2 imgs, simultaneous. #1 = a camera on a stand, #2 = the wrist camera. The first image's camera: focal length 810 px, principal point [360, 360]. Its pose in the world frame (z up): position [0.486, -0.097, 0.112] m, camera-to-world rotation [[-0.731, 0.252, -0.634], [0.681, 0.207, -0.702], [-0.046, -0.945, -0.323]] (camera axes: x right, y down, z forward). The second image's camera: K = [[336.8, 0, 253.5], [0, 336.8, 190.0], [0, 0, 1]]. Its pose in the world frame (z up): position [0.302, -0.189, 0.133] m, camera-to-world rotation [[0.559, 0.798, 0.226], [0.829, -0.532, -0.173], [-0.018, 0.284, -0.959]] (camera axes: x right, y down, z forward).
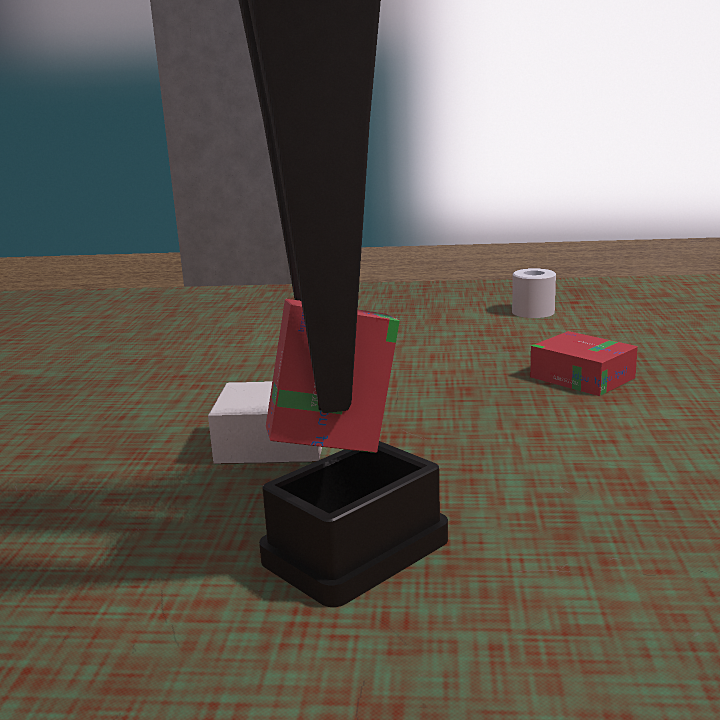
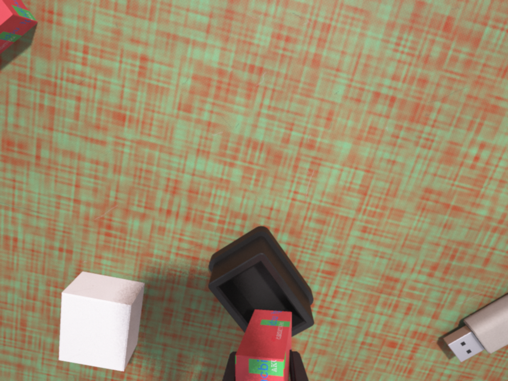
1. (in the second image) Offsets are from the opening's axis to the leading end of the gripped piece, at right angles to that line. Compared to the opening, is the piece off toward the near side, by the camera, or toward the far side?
Toward the far side, 7.7 mm.
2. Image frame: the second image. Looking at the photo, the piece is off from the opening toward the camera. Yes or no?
No
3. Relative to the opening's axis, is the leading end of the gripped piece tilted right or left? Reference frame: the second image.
right
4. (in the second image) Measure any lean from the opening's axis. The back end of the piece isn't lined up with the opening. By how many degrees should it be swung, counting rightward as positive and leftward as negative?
+8°
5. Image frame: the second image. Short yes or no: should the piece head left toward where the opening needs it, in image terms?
Yes
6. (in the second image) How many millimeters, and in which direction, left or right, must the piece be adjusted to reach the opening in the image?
3.7 mm, left
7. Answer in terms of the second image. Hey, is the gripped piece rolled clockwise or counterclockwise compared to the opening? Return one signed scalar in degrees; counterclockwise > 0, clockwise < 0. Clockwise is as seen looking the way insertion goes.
-33
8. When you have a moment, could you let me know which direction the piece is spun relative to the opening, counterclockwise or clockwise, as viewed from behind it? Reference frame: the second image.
Clockwise
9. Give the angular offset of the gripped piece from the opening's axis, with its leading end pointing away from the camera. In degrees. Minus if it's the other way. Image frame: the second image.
+14
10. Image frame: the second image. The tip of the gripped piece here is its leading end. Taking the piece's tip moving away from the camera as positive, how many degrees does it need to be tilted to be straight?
-14°
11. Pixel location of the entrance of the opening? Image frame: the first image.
[352, 474]
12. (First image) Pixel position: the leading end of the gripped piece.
[320, 439]
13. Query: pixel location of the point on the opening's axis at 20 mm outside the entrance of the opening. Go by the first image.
[347, 399]
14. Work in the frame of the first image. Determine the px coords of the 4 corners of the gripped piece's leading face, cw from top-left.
[265, 427], [365, 438], [376, 453], [269, 441]
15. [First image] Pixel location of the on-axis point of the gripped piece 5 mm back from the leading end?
[323, 419]
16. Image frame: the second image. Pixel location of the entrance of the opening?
[262, 305]
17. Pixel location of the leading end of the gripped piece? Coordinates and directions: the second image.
[273, 344]
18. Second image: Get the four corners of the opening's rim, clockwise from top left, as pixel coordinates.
[218, 287], [260, 263], [304, 322], [263, 344]
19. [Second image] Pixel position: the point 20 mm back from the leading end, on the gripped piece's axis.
[265, 378]
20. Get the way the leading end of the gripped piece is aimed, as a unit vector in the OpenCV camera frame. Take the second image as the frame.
[0.17, -0.05, 0.98]
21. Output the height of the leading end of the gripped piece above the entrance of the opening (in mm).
12.1 mm
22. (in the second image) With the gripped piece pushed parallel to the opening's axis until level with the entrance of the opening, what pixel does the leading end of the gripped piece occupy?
[271, 322]
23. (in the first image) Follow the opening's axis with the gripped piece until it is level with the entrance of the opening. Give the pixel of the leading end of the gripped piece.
[323, 485]
